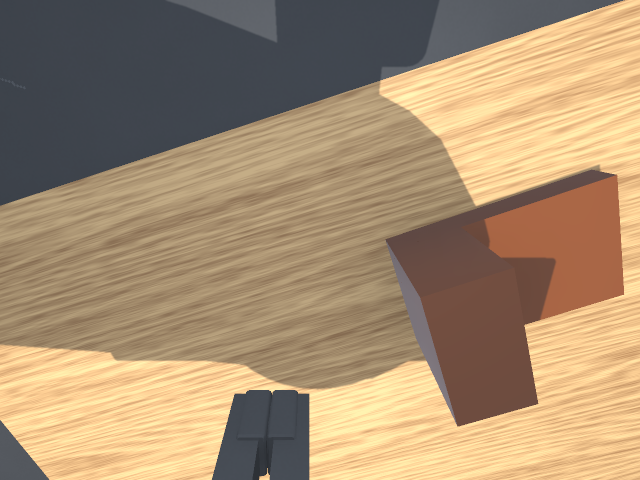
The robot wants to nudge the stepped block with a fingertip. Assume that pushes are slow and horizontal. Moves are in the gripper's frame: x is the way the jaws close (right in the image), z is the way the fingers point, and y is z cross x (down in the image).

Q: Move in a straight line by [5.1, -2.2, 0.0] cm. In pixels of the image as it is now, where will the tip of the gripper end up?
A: [450, 347]

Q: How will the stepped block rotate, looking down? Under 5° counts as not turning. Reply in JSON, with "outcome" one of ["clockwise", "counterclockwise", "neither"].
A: {"outcome": "neither"}
